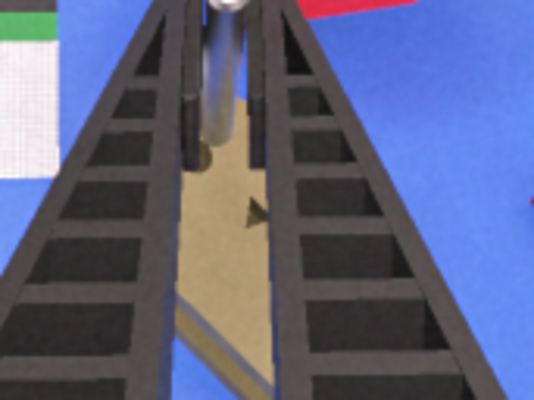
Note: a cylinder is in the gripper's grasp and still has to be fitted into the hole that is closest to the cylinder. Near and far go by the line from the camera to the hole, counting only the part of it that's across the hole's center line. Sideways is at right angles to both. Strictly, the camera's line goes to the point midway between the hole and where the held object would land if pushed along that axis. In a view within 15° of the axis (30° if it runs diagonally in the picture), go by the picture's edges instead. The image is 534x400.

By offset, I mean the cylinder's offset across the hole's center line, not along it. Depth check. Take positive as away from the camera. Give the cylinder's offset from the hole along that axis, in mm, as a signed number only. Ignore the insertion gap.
-2.3

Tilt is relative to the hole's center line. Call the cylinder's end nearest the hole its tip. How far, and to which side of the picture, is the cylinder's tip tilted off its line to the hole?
6° to the right

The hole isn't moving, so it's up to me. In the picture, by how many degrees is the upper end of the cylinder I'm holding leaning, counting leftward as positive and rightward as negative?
6°

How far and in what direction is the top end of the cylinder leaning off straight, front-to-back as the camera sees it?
6° toward the camera

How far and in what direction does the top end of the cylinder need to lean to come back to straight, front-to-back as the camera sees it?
6° away from the camera
